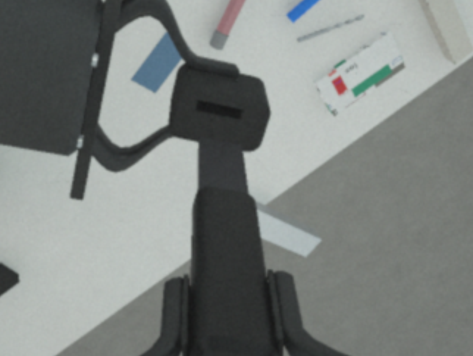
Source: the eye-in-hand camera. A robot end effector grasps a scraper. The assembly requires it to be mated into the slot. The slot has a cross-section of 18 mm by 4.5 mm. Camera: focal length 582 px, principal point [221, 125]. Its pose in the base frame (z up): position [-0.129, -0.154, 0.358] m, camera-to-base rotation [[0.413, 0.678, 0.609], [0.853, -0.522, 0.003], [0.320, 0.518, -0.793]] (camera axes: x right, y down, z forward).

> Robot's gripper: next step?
Shift the scraper 1.0 mm toward the camera. Then slide it straight in.

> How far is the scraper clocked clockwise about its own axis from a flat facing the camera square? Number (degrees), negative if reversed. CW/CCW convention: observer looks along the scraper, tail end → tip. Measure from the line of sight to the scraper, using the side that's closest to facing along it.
17

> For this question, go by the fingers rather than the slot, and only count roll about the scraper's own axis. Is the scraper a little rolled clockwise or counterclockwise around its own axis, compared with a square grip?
clockwise

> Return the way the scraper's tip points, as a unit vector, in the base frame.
[0.22, 0.21, -0.95]

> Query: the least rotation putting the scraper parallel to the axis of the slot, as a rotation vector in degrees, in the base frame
[0, 0, 0]
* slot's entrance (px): [219, 110]
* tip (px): [220, 142]
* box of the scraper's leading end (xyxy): [198, 136, 241, 147]
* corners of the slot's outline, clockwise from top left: [197, 100], [242, 110], [239, 120], [195, 110]
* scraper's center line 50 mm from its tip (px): [225, 227]
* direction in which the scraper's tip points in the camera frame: [-0.03, -0.45, 0.89]
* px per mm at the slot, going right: 2.6
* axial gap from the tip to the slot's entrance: 23.5 mm
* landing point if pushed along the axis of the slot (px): [218, 113]
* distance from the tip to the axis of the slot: 1.1 mm
